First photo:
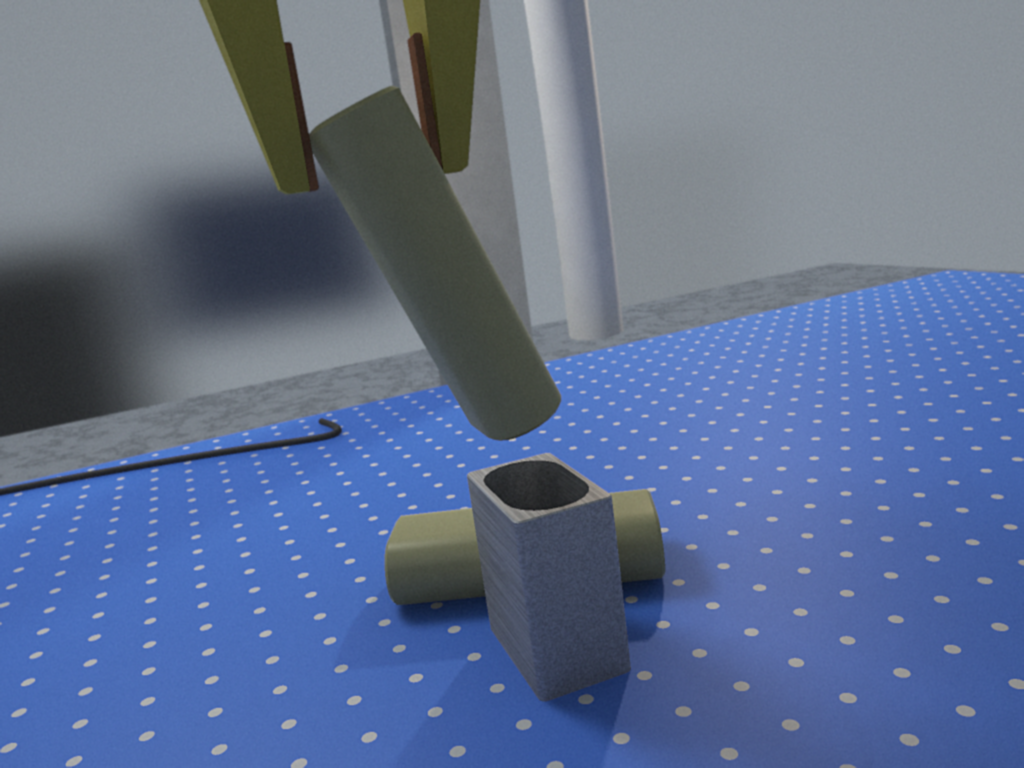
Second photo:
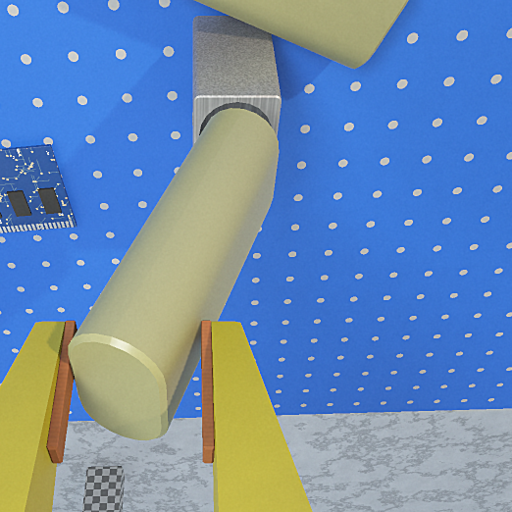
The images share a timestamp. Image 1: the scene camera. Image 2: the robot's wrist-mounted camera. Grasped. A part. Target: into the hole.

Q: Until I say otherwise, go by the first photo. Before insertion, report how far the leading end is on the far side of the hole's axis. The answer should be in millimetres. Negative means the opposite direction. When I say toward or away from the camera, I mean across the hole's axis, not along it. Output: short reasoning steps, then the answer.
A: The first photo: leading end at (515, 412), hole at (534, 483)
The second photo: leading end at (240, 165), hole at (233, 156)
Let g be the gap along the axis, d the offset away from the first photo's camera, and s the offset to the right in the first photo
s ≈ -2.5 mm
In the first photo it looks 20.2 mm out along the axis: 0.93 g + 0.36 d = 20.2
In the second photo it looks 2.9 mm out along the axis: 0.59 g - 0.73 d + 0.34 s = 2.9
Solving: g = 18.1 mm, d = 9.5 mm
Answer: 9.5
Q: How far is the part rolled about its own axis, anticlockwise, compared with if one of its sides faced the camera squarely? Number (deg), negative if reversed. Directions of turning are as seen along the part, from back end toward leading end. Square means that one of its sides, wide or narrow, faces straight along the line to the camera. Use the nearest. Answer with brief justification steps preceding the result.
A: Across its leading end, its midline runs from (484, 432) to (545, 392)
Square to the camera, that would run from (483, 430) to (547, 394)
So it's rolled about 11° anticlockwise
Answer: 11
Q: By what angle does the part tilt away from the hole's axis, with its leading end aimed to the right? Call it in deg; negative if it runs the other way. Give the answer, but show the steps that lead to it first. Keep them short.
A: Leading end at (515, 412)
50 mm back along its center line: (427, 253)
If it were straight, that would be at (490, 230)
The difference has a component of 64.9 px to the left
At about 3.85 px/mm, that's 64.9 / 3.85 = 16.9 mm
Its back end leans asin(16.9 / 50) = 20° that way, so its leading end points to the right
Answer: 20
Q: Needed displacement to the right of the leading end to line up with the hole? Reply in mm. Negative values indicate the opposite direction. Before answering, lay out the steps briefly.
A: Leading end at (515, 412), hole at (534, 483)
Gap along the axis ≈ 18.0 mm
Pushed straight in, it lands at (523, 472)
Its miss has a component of 9.1 px to the left
Scale that way ≈ 3.6 px/mm
Offset = 9.1 / 3.6 = 2.5 mm
Answer: 2.5
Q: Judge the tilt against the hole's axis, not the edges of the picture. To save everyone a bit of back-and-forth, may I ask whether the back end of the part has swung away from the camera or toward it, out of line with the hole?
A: Toward
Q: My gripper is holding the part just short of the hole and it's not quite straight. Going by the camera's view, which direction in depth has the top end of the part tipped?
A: Toward the camera
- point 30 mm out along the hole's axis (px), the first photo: (519, 377)
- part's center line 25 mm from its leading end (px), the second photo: (212, 216)
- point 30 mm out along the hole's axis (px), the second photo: (238, 217)
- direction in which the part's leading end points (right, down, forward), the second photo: [0.35, -0.74, 0.57]
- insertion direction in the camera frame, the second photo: [0.00, -0.80, 0.60]
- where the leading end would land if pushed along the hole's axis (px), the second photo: (237, 130)
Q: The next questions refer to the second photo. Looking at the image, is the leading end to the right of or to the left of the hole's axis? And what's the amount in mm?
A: 1.7 mm right
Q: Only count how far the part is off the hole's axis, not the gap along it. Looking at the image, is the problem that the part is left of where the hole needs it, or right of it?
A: It's right of it.
